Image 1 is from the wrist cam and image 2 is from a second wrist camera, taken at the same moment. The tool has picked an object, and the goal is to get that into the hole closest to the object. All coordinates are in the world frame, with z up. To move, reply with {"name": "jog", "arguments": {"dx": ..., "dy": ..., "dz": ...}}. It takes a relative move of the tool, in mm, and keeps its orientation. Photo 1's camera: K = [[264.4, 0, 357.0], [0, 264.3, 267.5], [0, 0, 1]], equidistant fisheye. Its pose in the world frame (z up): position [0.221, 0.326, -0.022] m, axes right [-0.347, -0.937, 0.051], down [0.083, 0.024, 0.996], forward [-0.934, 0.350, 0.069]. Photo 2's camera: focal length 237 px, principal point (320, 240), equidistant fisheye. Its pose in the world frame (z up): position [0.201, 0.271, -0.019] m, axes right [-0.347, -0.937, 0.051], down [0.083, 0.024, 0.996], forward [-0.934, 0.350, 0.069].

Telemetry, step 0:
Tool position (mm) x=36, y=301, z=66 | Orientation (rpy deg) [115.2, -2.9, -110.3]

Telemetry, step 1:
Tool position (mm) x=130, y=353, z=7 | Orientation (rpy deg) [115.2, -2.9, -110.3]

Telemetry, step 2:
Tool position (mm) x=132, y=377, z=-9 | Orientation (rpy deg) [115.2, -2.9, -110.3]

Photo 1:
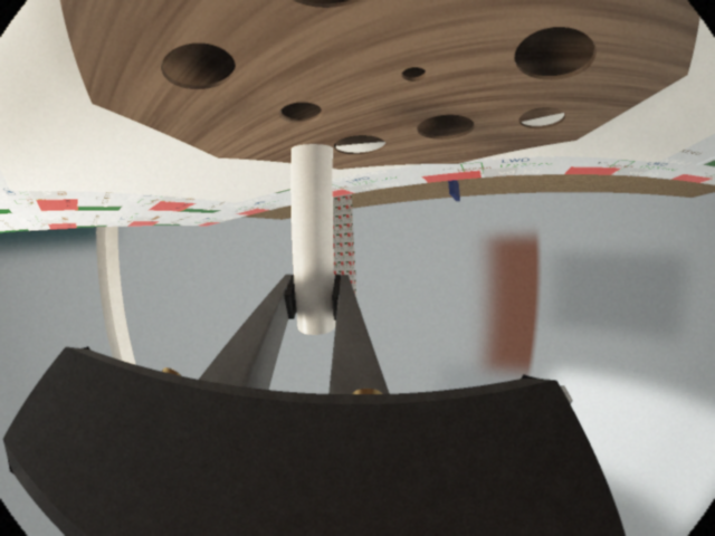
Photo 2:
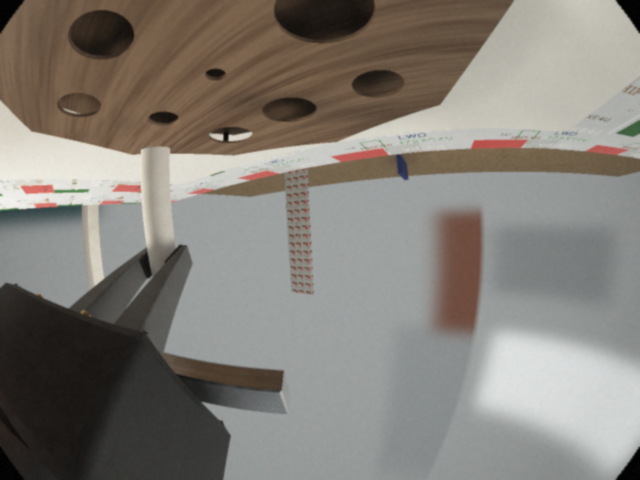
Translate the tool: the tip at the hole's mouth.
{"name": "jog", "arguments": {"dx": -9, "dy": 10, "dz": -22}}

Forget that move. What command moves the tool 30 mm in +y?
{"name": "jog", "arguments": {"dx": 0, "dy": 30, "dz": 0}}

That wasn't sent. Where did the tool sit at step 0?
x=36, y=301, z=66

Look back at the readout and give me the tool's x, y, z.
x=132, y=377, z=-9
